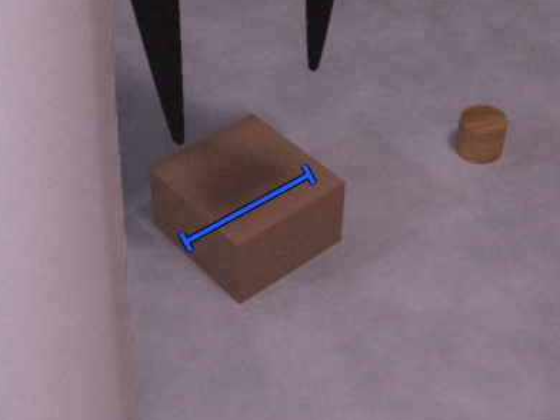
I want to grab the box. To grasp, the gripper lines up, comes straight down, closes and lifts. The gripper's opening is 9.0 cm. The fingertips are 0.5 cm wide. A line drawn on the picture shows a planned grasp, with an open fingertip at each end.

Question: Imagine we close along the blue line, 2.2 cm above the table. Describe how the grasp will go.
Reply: It's held firmly, and lifts cleanly.
